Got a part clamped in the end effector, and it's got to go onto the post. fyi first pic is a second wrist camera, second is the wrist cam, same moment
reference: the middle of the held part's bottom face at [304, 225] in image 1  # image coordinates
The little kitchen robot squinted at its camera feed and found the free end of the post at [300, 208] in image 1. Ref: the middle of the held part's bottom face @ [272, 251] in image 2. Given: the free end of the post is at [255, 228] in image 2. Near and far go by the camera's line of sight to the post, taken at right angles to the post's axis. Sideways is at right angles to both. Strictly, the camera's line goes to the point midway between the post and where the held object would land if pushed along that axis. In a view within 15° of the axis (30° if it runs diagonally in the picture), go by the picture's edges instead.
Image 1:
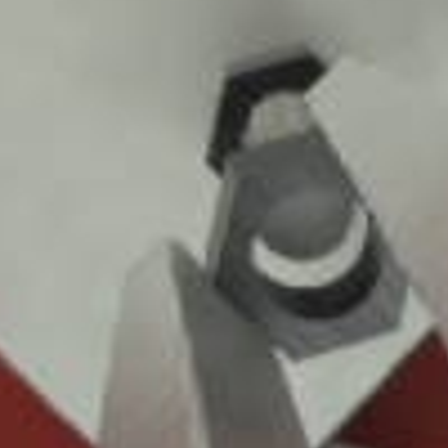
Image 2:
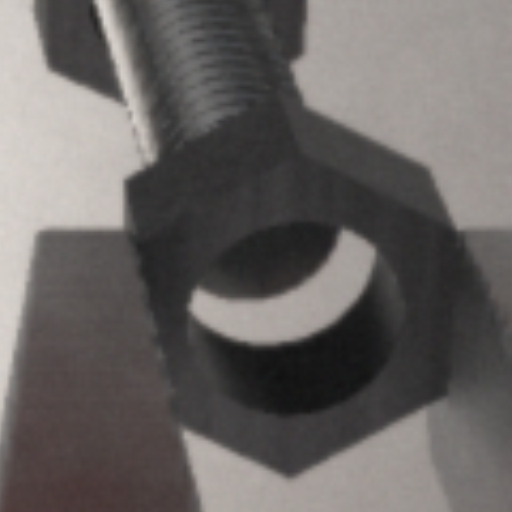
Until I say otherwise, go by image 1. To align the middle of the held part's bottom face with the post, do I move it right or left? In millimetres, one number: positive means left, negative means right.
0
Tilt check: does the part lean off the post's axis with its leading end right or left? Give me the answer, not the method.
left
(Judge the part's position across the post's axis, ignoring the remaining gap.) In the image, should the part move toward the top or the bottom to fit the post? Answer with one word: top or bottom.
top
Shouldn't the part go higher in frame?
Yes
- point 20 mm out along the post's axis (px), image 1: [309, 269]
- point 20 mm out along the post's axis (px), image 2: [322, 430]
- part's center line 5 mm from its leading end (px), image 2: [285, 291]
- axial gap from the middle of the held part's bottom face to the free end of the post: 3 mm
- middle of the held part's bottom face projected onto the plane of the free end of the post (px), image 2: [261, 219]
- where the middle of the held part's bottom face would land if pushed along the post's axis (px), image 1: [303, 215]
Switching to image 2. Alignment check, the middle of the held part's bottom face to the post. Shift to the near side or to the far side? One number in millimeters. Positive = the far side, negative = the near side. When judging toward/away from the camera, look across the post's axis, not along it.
0
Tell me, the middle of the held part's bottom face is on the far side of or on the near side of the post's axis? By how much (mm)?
0 mm
